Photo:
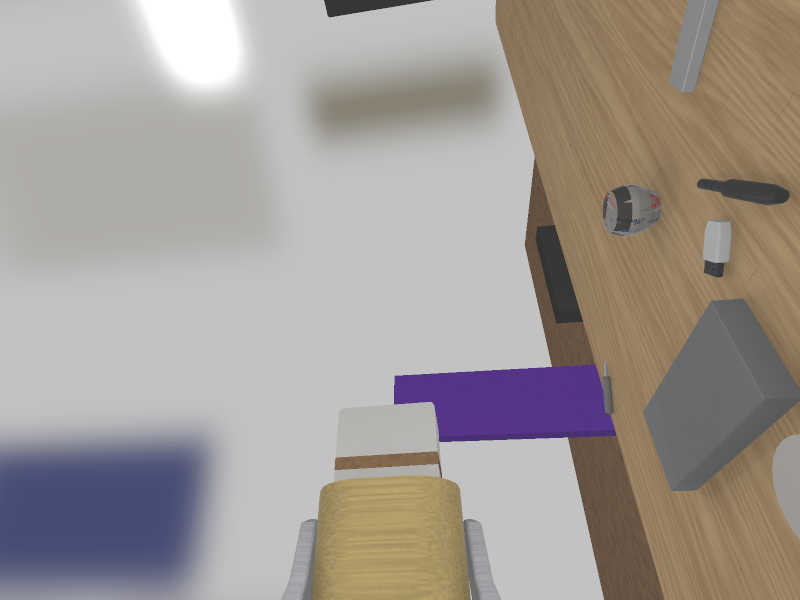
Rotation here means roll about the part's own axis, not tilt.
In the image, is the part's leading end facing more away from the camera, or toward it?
Away
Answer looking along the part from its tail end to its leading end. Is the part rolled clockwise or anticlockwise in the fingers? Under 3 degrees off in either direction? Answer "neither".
Anticlockwise
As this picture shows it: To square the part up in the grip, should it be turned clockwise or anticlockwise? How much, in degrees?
9 degrees clockwise
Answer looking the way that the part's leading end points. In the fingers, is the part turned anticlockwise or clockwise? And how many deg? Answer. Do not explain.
9 degrees anticlockwise
